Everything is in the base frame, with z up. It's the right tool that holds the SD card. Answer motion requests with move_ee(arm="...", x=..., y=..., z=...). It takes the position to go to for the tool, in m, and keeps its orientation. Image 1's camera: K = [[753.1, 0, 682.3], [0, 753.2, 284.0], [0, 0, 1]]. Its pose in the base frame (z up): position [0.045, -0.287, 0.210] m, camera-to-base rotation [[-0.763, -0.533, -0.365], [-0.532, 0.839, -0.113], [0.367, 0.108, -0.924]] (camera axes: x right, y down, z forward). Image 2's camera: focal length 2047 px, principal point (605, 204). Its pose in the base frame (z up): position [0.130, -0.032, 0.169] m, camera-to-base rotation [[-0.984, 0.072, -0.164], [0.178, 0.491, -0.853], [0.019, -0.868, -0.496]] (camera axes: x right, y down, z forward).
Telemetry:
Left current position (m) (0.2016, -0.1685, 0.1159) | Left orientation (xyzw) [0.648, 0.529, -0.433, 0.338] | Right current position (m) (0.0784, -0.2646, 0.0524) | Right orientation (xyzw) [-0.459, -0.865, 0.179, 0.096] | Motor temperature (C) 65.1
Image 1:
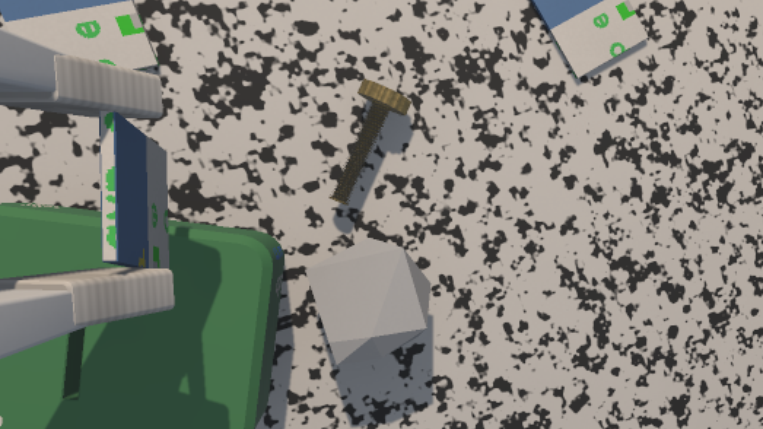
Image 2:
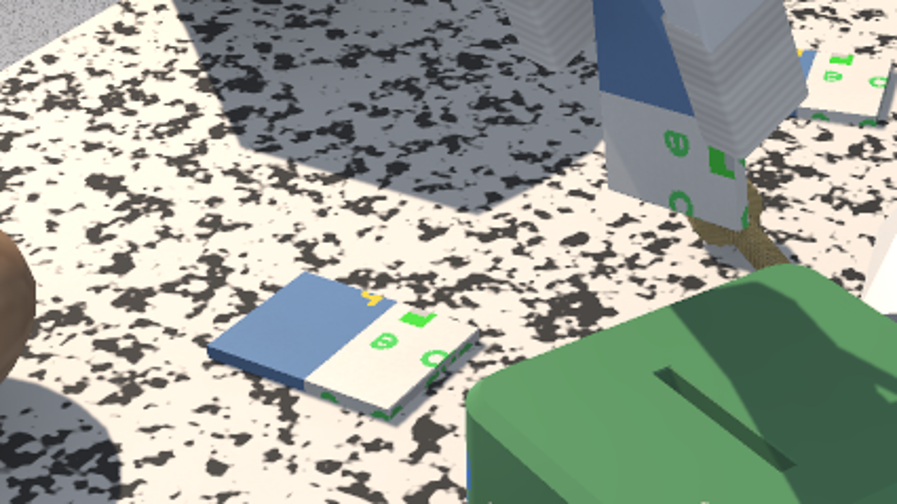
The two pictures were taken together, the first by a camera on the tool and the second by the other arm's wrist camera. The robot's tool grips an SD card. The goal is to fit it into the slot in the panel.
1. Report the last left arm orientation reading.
[0.648, 0.529, -0.433, 0.338]
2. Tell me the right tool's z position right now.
0.0524
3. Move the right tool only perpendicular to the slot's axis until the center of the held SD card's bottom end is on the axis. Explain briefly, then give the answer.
Now at (0.0784, -0.2646, 0.0524)
Move by (0.0007, 0.0325, 0.0000)
x: 0.0784 + 0.0007 = 0.0791
y: -0.2646 + 0.0325 = -0.2321
z: 0.0524 + 0.0000 = 0.0524
=> move_ee(arm="right", x=0.0791, y=-0.2321, z=0.0524)
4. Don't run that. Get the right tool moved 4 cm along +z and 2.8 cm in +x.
move_ee(arm="right", x=0.1064, y=-0.2646, z=0.0924)
